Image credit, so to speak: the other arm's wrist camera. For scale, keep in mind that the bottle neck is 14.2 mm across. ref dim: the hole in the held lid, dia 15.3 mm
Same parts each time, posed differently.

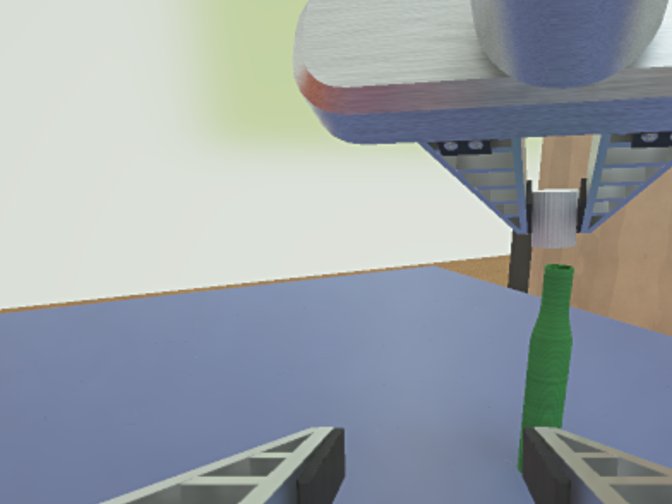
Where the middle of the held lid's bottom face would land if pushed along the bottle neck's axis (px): [551, 267]

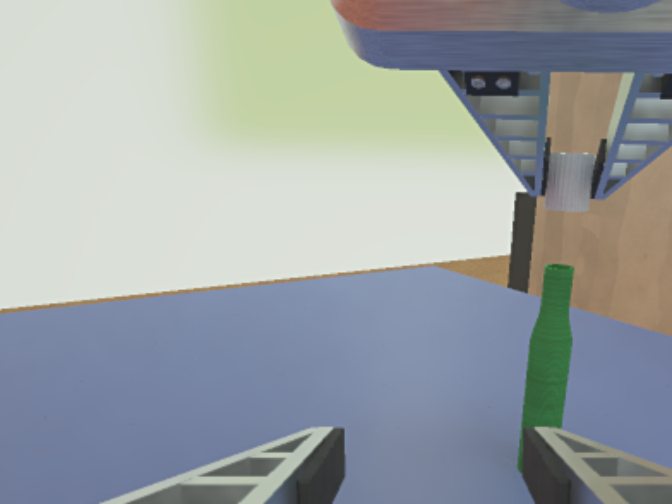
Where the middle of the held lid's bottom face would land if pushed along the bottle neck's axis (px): [559, 266]

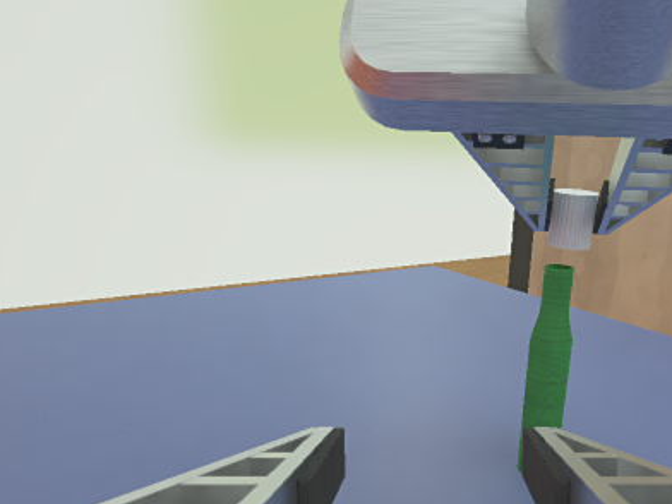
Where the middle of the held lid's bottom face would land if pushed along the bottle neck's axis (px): [565, 266]

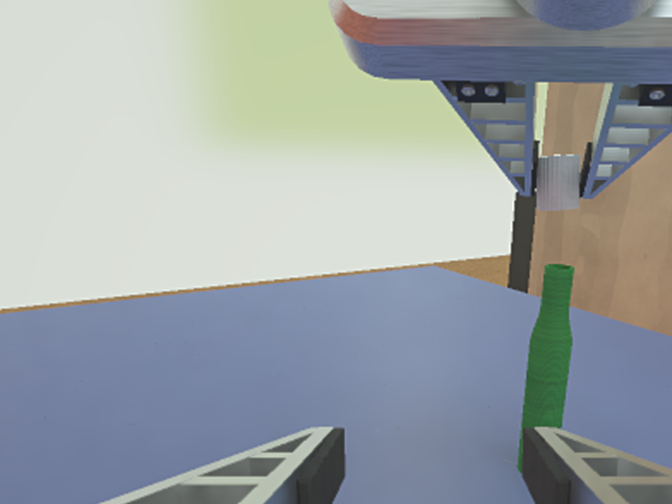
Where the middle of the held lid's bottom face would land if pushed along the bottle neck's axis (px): [552, 260]

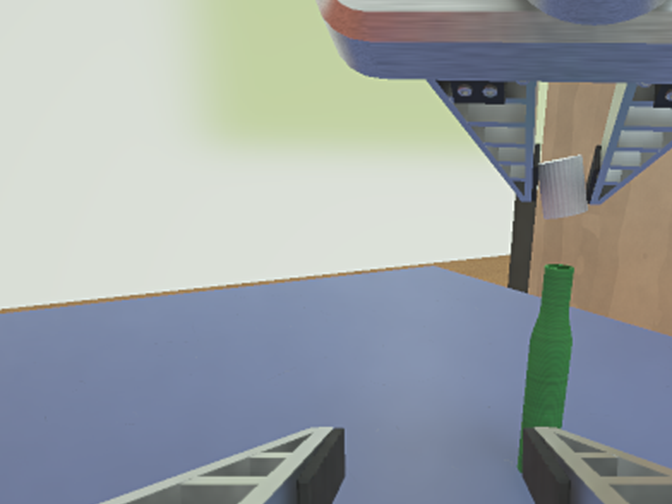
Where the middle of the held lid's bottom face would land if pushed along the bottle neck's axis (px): [559, 266]

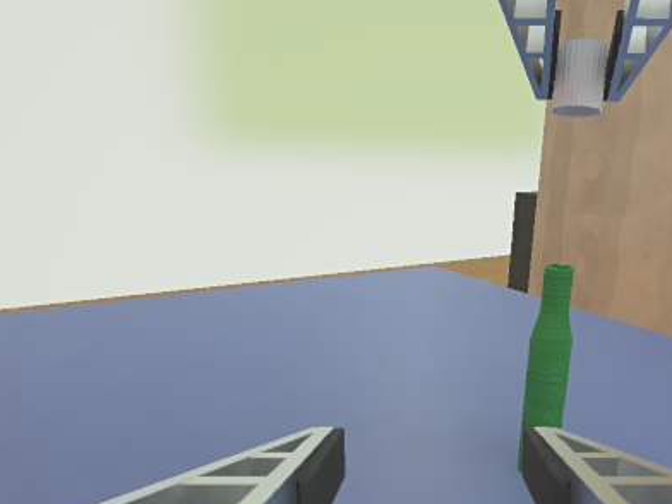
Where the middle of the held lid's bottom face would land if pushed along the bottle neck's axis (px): [557, 272]

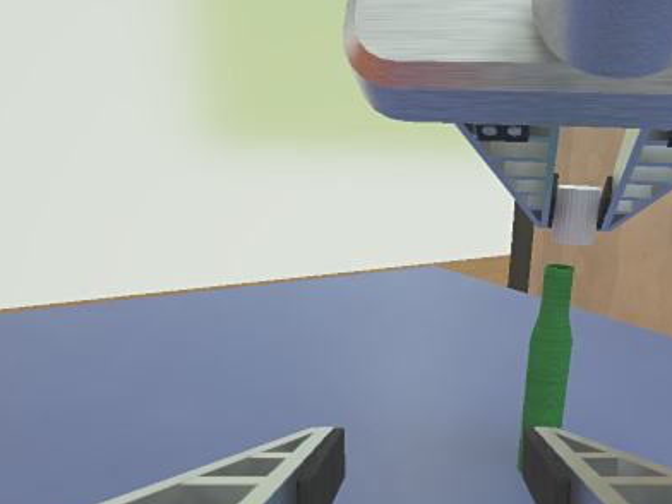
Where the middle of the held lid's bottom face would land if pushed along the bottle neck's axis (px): [569, 267]

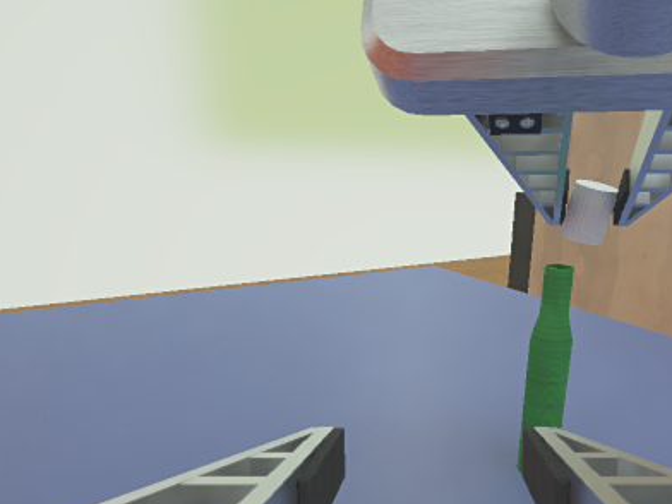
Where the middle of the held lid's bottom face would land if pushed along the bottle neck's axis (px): [577, 266]
